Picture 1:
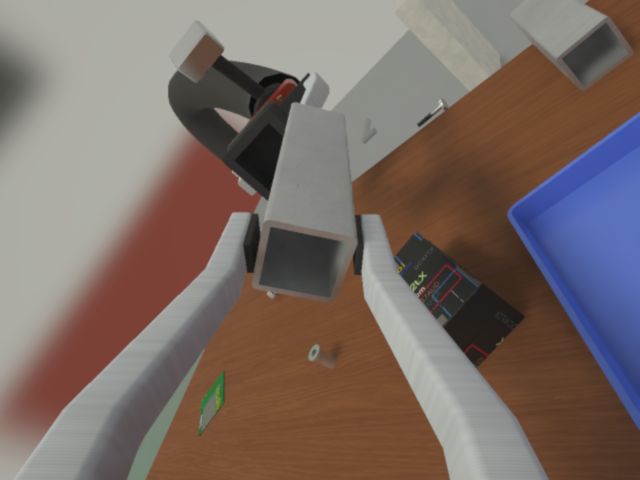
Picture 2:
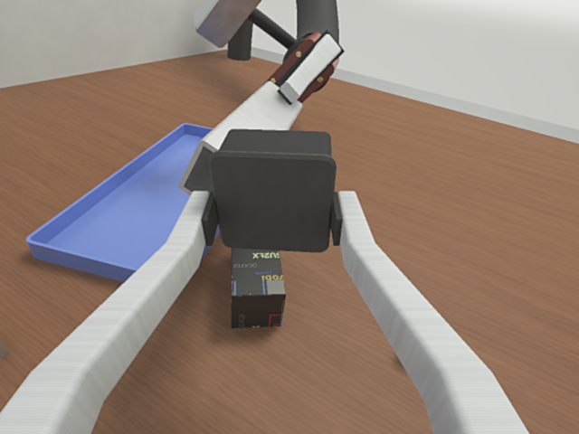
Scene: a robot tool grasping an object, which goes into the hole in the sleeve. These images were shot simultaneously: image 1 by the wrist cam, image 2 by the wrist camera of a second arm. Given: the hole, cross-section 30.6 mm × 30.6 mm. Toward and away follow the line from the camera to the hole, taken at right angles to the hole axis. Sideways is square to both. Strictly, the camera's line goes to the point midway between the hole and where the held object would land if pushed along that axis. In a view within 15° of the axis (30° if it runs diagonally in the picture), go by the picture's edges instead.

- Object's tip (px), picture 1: (312, 134)
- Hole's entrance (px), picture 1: (270, 160)
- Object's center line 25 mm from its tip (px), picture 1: (311, 152)
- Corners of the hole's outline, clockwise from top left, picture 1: (268, 122), (307, 160), (273, 194), (234, 160)
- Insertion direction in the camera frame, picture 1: [-0.03, -0.49, 0.87]
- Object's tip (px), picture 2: (217, 182)
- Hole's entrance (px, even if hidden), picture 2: (279, 175)
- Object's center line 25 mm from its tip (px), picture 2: (235, 160)
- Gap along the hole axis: 2.3 mm
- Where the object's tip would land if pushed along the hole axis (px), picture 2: (215, 185)
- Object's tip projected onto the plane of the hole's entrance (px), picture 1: (312, 133)

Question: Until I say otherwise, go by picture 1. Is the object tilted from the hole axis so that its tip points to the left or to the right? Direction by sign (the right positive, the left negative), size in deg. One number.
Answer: +1

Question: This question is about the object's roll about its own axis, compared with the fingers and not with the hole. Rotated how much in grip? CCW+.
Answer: -13°

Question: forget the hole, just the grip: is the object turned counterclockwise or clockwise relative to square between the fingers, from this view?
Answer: clockwise

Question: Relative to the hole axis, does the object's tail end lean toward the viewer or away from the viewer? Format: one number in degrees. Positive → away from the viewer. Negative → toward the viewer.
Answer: +8

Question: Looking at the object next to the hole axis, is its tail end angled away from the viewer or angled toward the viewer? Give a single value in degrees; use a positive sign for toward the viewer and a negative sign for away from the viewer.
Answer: -8

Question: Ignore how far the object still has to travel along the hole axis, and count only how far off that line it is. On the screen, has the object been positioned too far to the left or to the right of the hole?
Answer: It has been positioned too far to the right.

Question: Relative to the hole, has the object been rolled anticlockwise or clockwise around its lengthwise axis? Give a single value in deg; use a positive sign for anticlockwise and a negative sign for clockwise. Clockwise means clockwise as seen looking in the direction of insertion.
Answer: +32

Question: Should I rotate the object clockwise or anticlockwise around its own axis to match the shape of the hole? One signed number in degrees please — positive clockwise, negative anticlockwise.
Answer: +32

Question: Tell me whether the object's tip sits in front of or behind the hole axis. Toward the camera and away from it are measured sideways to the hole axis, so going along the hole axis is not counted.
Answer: In front

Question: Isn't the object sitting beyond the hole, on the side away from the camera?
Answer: No
